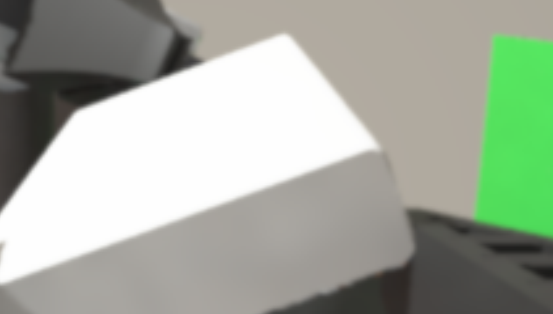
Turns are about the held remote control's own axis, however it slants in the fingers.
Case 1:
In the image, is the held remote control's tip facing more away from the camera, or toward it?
Away
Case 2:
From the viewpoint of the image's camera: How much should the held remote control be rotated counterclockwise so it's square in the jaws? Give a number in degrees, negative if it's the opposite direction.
-21.4
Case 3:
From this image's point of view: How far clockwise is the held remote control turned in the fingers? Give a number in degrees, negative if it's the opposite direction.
-21.4
